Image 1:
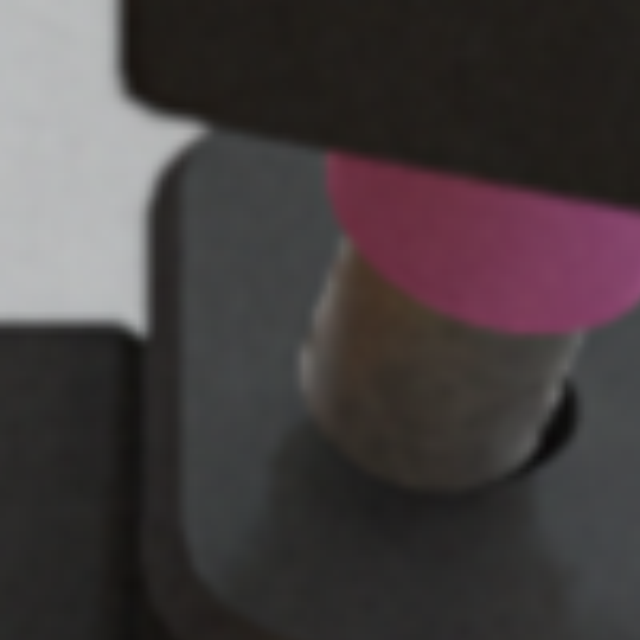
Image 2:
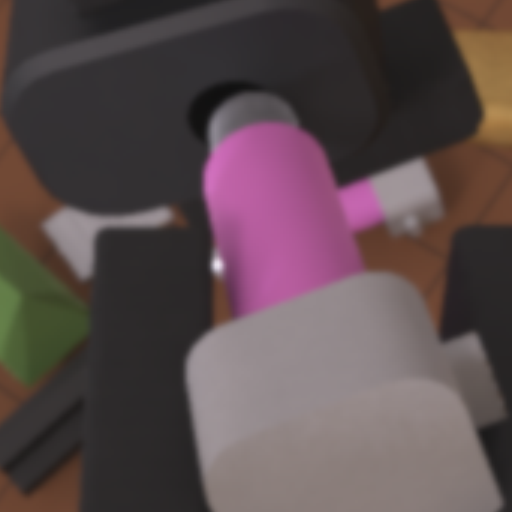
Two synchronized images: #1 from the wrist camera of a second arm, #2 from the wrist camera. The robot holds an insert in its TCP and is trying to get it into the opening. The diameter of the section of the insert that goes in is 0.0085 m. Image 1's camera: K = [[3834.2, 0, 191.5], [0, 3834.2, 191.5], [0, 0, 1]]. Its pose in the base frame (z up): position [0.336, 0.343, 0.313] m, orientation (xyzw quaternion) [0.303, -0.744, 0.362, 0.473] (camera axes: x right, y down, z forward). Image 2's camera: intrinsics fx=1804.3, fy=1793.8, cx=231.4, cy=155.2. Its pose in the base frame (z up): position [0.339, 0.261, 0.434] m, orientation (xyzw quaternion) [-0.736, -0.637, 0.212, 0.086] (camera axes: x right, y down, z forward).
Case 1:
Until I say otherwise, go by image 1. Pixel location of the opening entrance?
(446, 405)
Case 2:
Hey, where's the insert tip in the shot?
(418, 398)
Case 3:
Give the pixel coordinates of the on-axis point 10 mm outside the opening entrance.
(458, 162)
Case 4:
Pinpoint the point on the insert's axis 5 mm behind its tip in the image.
(457, 299)
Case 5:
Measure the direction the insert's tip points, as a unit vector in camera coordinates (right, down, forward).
[-0.22, 0.69, 0.69]
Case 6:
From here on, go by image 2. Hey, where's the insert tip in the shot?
(253, 130)
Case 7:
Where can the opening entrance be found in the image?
(235, 116)
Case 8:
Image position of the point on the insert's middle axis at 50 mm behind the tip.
(342, 448)
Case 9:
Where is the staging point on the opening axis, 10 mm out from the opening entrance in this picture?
(237, 189)
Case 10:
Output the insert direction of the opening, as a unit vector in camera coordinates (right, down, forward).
[-0.01, -0.69, 0.73]
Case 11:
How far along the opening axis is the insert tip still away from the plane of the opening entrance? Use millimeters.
1.3 mm
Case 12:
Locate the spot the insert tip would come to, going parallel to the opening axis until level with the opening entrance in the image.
(252, 121)
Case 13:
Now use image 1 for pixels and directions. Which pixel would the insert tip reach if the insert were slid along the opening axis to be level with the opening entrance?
(416, 429)
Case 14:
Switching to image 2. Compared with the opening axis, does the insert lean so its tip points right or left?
Left
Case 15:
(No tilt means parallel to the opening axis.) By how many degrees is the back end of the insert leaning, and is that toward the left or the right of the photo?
6°, toward the right.
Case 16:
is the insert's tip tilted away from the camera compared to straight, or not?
yes
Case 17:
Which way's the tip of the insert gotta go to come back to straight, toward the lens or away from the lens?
Toward
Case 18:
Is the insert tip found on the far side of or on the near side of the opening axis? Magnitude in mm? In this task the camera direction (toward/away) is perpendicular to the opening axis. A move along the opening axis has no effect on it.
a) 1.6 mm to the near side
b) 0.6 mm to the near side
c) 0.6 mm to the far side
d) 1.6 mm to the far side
c
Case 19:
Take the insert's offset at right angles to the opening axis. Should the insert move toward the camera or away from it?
toward
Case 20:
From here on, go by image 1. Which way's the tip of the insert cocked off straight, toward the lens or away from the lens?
Away
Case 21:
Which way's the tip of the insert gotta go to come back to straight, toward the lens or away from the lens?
Toward
